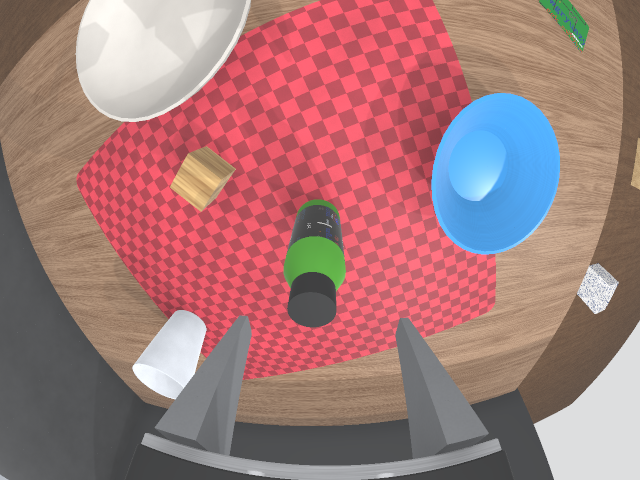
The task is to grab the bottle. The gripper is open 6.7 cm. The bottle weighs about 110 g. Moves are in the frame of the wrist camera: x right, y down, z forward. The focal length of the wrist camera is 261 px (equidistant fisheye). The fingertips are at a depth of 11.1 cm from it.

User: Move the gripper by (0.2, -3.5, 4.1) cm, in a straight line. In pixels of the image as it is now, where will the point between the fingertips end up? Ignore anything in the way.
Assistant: (325, 246)

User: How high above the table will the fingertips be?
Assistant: 10.0 cm

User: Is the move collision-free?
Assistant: Yes.
